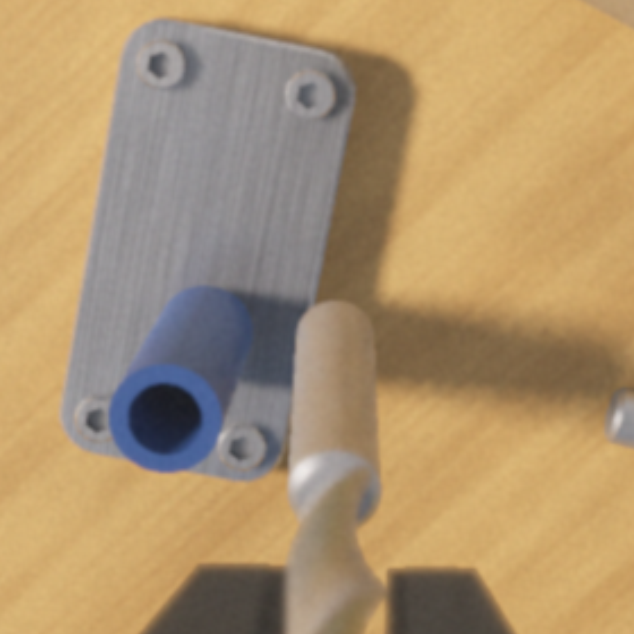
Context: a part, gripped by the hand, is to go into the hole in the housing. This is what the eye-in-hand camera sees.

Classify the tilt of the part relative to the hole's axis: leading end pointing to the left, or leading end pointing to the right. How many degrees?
5° left
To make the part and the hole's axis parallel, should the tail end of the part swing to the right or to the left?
Left
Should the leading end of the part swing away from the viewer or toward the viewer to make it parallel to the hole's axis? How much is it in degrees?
7° away
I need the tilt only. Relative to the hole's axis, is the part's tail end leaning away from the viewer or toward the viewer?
Away
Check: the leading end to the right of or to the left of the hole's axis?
Right
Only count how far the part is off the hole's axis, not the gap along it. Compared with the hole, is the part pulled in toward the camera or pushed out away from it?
Pulled in
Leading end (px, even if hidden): (335, 333)
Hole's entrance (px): (165, 419)
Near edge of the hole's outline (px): (176, 384)
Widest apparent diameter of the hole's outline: 76 px
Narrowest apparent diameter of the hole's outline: 71 px
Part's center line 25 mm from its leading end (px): (335, 445)
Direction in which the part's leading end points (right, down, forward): [-0.03, -0.33, 0.94]
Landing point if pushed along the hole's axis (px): (338, 311)
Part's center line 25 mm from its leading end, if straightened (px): (323, 406)
